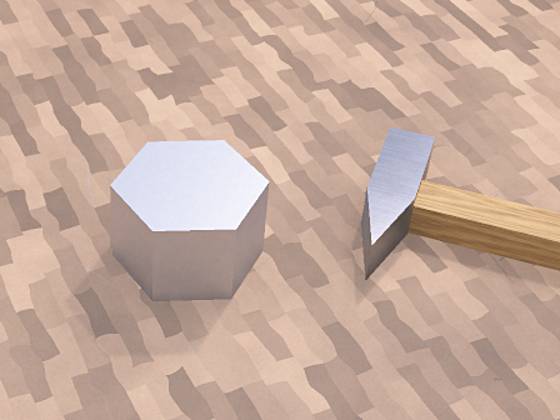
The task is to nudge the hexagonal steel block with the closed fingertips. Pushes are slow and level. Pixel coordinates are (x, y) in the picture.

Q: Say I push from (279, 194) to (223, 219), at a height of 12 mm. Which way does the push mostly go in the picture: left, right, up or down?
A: left

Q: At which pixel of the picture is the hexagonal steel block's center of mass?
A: (189, 219)

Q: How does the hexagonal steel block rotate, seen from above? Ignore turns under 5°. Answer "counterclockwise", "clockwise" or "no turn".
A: no turn
